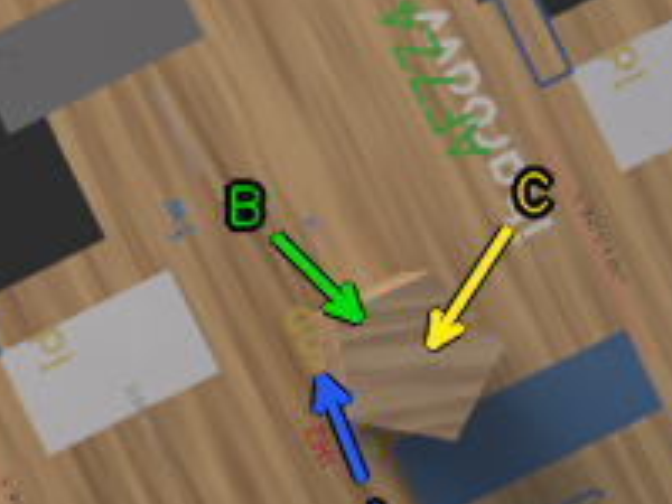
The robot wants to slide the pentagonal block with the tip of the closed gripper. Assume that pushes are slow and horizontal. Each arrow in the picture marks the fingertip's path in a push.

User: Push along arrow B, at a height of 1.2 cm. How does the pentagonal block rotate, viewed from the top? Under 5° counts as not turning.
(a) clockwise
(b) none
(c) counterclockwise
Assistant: b
